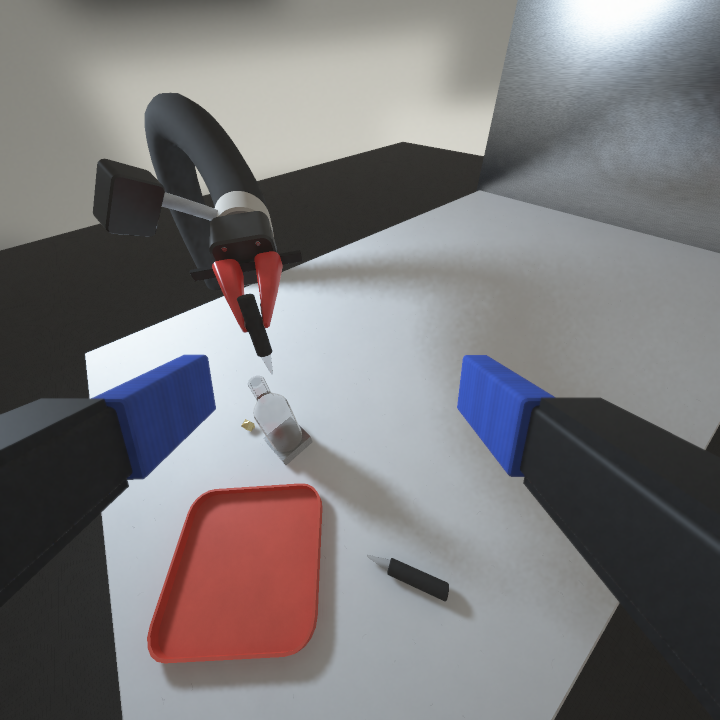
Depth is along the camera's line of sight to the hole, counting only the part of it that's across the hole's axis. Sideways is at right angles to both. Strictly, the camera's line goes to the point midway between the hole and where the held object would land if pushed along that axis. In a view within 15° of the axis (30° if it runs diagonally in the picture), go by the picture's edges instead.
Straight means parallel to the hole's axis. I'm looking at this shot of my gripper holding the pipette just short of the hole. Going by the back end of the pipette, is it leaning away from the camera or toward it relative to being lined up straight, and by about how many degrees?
Away from the camera, 18°

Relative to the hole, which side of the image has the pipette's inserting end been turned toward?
Left

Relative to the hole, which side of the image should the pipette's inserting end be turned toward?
Right

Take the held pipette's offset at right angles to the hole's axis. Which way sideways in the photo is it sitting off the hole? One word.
right

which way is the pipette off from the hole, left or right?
right
